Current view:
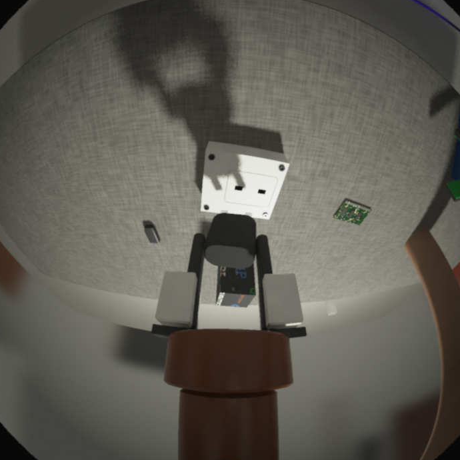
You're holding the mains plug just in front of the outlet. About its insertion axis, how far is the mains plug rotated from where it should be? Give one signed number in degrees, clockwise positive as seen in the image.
-8°
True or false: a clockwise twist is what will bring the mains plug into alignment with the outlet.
True
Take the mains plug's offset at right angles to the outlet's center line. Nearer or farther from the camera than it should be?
farther
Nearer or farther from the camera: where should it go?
nearer
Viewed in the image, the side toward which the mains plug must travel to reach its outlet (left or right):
Right
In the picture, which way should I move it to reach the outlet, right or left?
right
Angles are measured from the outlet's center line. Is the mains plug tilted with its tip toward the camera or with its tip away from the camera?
It's tilted 8° with its tip away from the camera.
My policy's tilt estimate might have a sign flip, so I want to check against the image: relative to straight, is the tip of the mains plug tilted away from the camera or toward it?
The tip is tilted away from the camera.
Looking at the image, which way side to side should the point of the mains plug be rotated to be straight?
Left
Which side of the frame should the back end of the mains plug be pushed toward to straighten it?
Right
